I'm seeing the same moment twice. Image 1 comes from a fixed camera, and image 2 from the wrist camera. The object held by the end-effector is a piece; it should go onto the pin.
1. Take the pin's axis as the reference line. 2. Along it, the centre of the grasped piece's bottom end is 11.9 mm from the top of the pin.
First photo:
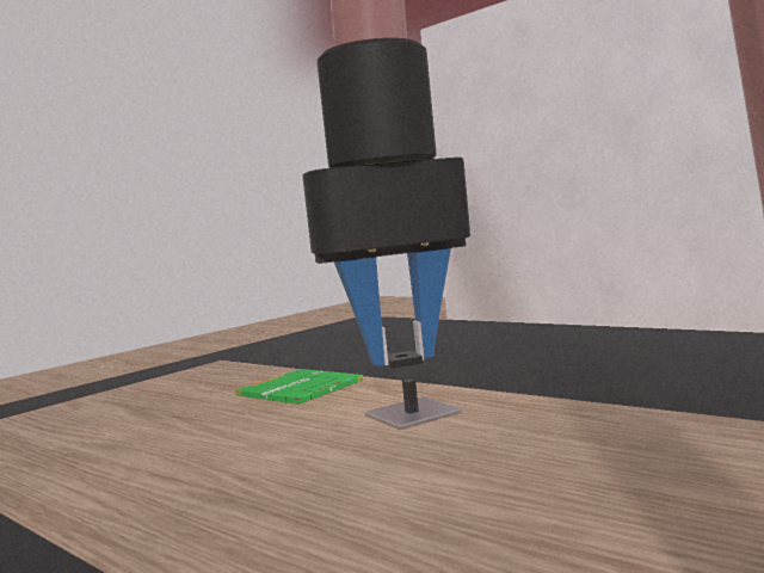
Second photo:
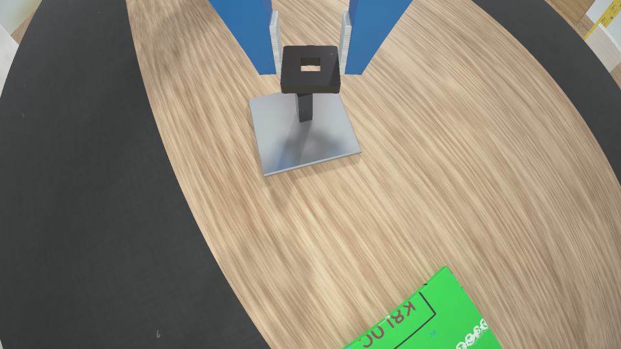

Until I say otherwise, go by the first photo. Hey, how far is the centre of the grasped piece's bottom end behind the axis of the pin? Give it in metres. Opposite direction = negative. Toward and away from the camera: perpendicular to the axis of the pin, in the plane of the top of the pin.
0.000
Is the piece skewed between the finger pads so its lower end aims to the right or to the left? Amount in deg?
Unclear from this view: probably between 6° left and 33° right. A closer look or another angle would help.
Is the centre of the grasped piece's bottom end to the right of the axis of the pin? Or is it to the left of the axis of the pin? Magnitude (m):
left, 0.003 m
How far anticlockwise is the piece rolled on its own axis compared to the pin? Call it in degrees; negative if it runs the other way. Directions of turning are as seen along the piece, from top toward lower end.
-15
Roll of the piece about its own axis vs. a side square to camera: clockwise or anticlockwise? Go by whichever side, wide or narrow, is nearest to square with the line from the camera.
anticlockwise
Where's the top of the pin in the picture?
(408, 380)
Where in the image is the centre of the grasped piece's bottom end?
(402, 363)
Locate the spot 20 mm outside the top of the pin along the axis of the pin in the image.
(405, 350)
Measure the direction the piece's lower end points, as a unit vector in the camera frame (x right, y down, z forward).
[0.10, 0.99, 0.10]
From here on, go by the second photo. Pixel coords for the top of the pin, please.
(303, 89)
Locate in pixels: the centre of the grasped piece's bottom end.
(310, 72)
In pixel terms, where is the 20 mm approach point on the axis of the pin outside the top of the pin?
(302, 57)
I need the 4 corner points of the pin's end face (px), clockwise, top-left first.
(294, 85), (308, 82), (312, 94), (297, 97)
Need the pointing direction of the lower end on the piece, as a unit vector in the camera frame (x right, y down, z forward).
[0.00, 0.34, 0.94]
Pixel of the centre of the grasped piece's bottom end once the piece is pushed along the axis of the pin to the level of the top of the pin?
(310, 90)
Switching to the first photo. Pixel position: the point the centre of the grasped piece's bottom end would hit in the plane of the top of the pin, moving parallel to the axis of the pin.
(404, 381)
